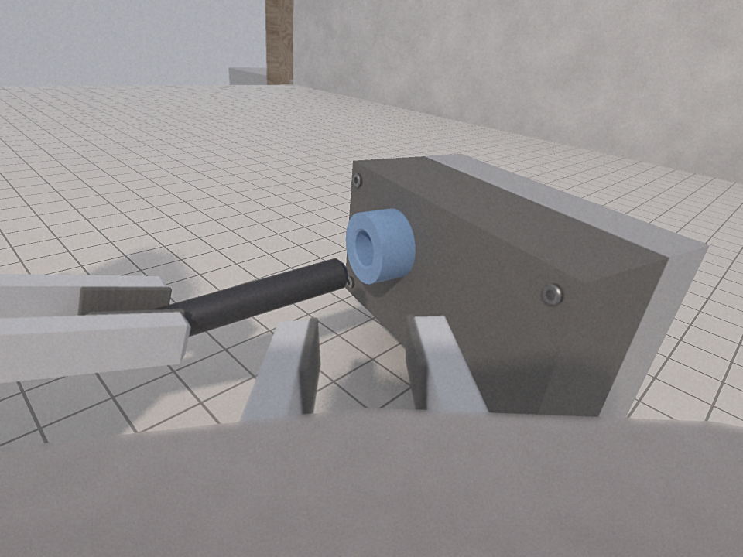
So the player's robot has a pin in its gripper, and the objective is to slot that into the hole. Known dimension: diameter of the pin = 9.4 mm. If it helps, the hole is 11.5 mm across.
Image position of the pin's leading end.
(343, 271)

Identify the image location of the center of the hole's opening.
(362, 248)

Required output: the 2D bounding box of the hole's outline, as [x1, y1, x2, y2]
[353, 230, 372, 266]

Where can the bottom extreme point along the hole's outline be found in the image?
(366, 266)

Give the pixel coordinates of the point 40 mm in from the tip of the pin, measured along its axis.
(208, 312)

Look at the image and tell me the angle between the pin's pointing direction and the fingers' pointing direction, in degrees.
22°

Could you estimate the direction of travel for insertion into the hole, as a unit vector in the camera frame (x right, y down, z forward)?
[0.85, -0.18, 0.49]

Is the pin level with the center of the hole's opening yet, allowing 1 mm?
No

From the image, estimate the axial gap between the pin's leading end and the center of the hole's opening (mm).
8.8 mm

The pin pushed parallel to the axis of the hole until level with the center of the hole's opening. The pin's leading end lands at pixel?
(368, 266)

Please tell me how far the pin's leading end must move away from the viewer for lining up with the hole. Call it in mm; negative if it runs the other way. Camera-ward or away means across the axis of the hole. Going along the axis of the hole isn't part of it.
1.6

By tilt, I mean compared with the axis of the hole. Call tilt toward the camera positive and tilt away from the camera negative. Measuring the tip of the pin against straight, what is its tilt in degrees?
+4°

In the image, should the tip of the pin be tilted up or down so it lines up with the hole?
down

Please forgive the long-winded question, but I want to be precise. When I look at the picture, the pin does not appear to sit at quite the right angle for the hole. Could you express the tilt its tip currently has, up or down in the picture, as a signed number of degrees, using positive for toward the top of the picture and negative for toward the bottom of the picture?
+5°
